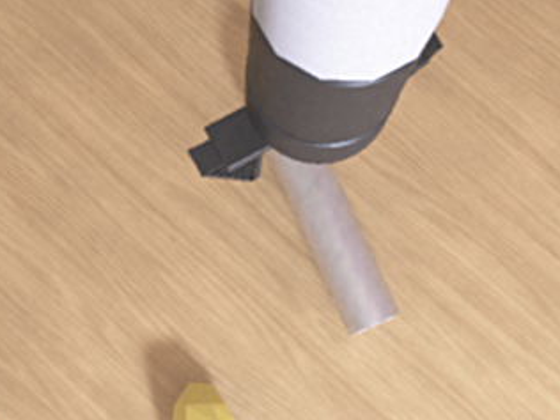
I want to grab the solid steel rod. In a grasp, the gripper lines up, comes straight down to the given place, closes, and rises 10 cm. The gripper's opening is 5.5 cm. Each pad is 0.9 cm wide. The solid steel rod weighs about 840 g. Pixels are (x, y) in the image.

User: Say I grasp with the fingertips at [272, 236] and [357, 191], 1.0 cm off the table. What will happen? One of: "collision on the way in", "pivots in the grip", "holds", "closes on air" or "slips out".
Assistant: holds
